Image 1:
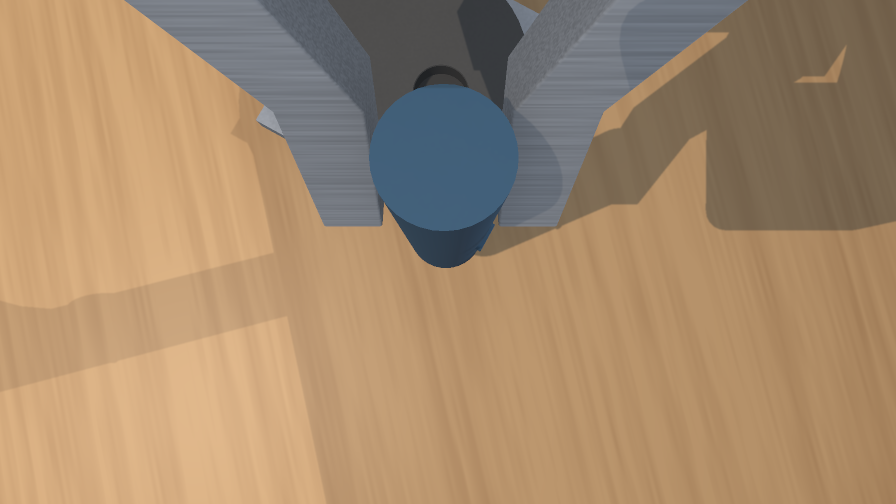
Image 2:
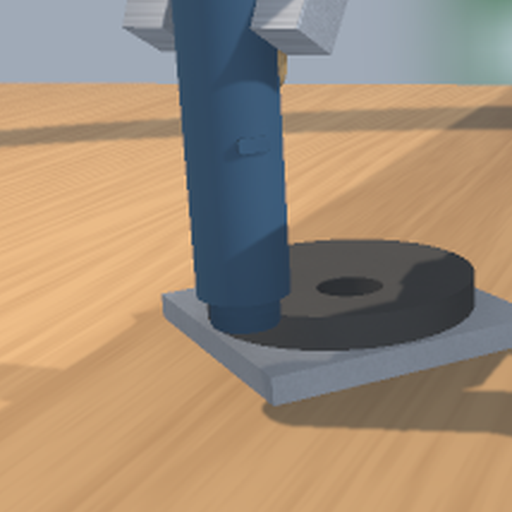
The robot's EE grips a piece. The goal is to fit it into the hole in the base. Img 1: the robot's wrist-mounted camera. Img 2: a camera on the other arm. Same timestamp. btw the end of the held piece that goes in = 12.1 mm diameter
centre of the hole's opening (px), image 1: [441, 92]
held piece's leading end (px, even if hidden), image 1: [446, 234]
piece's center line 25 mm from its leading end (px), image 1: [445, 219]
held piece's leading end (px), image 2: [246, 322]
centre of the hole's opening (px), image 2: [349, 286]
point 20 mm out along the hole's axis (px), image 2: [346, 185]
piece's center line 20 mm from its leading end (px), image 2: [238, 207]
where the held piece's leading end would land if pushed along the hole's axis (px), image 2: [247, 341]
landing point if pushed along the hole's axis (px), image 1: [446, 236]

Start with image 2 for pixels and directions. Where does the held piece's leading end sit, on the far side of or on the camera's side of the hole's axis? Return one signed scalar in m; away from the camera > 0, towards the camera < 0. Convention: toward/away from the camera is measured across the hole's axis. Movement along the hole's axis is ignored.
-0.0287

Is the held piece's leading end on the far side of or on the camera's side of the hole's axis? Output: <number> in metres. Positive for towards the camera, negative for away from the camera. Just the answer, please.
0.0287

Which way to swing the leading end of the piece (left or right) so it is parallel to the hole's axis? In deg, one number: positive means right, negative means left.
0

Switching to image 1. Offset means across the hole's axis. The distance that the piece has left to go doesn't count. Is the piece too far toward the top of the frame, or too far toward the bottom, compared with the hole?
Too far toward the bottom

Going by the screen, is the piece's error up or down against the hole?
The error is down on the screen.
